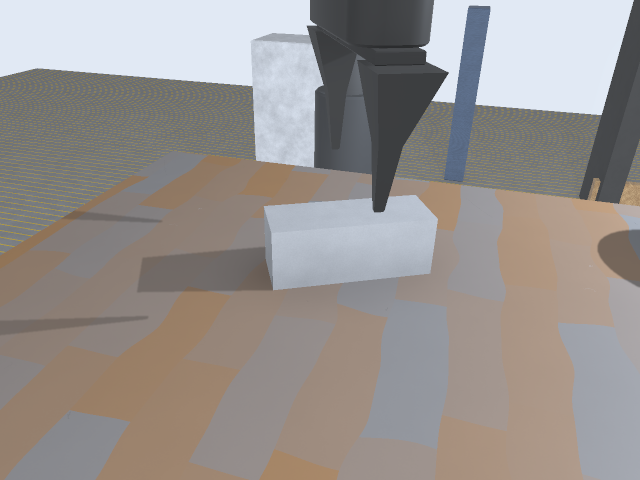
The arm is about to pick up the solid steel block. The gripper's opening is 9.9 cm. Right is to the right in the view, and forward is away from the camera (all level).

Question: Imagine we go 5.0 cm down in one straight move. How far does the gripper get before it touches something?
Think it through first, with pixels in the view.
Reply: Path of the gripper's tip: (353, 175) to (350, 247)
Height above the table: 6.3 cm to 1.3 cm
Nothing is in the way.
Answer: All the way
